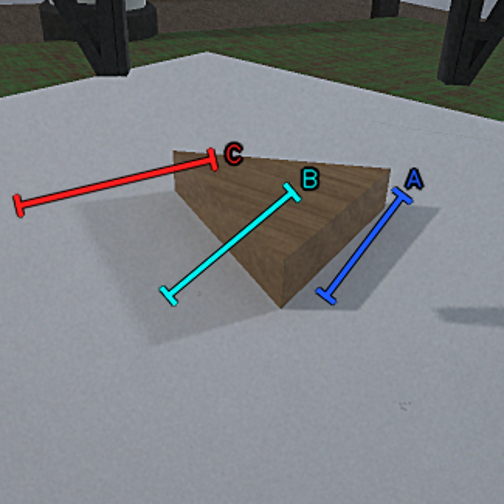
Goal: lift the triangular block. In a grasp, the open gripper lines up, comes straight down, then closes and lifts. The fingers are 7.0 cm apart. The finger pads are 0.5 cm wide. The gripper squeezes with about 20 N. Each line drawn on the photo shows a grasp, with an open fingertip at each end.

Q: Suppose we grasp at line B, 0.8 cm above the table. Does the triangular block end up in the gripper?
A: No.
